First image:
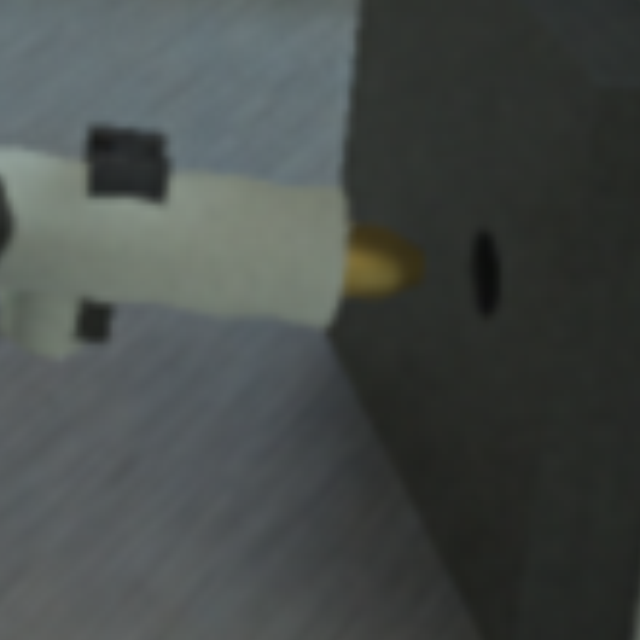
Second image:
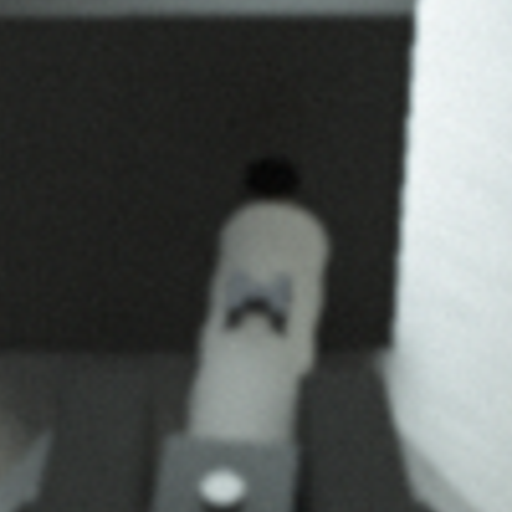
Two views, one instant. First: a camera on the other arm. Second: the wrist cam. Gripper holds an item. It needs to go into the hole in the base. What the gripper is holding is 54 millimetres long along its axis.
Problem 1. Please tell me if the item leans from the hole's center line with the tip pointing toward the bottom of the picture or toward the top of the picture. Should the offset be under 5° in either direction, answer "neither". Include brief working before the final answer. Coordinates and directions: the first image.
Tip at x=419, y=267
20 mm back along its center line: x=134, y=233
If it were straight, that would be at x=135, y=274
The difference has a component of 41.1 px toward the top of the picture
At about 14.54 px/mm, that's 41.1 / 14.54 = 2.8 mm
Its rear end leans asin(2.8 / 20) = 8° that way, so its tip points toward the bottom of the picture
Final answer: Down
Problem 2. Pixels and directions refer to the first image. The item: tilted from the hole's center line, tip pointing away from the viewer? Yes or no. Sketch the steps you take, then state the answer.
If it were straight, the item would be seen about 72° from end-on
It's seen about 75° from end-on
Its rear end leans 75 - 72 = 3° away from the viewer, so its tip points toward the viewer
Final answer: No
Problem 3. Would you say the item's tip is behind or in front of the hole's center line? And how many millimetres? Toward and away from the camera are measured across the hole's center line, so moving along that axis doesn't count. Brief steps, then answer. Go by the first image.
The first image: tip at x=419, y=267, hole at x=484, y=273
The second image: tip at x=280, y=206, hole at x=271, y=180
Let g be the gap along the axis, d the offset away from the first image's camera, and s the offset downward in the first image
s ≈ -0.5 mm
In the first image it looks 4.4 mm out along the axis: 0.94 g + 0.33 d = 4.4
In the second image it looks 0.9 mm across the axis (right is positive): -0.88 d + 0.47 s = 0.9
Solving: g = 5.1 mm, d = -1.3 mm
Final answer: In front, 1.3 mm
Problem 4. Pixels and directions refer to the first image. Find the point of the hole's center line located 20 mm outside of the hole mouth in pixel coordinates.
x=204, y=280
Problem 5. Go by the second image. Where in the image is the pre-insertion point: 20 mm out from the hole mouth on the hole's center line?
x=274, y=323
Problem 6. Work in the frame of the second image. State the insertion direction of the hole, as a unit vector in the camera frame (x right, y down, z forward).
[0.00, -0.74, 0.67]
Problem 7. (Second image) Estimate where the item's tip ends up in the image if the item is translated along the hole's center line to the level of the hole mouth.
x=279, y=172
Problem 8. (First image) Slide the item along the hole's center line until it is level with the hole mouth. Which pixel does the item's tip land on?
x=490, y=265
